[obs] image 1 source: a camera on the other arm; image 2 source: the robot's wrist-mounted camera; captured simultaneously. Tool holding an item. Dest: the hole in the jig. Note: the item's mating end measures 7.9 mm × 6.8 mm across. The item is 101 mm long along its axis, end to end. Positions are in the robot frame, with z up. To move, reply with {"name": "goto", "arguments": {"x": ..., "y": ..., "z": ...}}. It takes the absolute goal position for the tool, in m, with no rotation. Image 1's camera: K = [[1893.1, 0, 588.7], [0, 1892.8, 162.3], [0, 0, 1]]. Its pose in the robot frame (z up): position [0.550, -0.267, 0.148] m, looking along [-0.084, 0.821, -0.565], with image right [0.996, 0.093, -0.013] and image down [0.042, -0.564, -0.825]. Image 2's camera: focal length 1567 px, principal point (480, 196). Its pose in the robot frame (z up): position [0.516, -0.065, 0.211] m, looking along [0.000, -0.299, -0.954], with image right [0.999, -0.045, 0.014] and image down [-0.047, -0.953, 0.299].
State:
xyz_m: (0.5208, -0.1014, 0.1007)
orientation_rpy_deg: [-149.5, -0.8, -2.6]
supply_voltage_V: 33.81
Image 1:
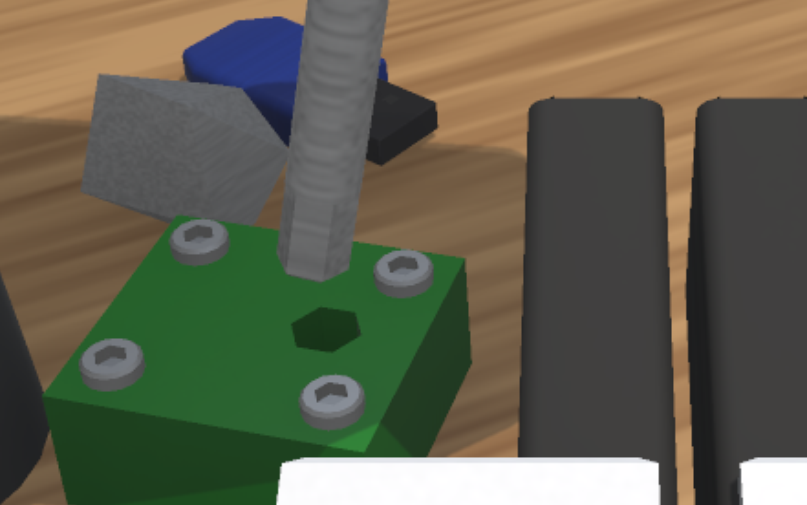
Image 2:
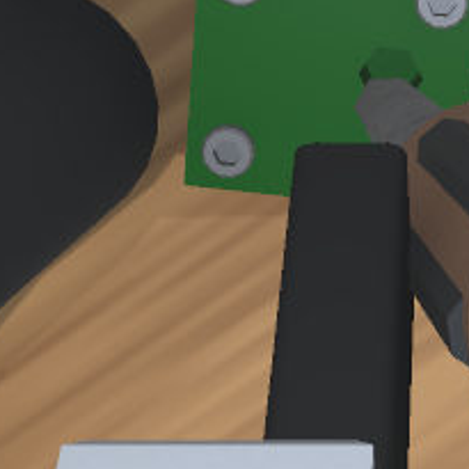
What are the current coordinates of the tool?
(0.5208, -0.1014, 0.1007)
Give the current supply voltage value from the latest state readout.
33.81 V
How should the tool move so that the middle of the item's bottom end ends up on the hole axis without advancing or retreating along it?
{"name": "goto", "arguments": {"x": 0.5211, "y": -0.1000, "z": 0.1007}}
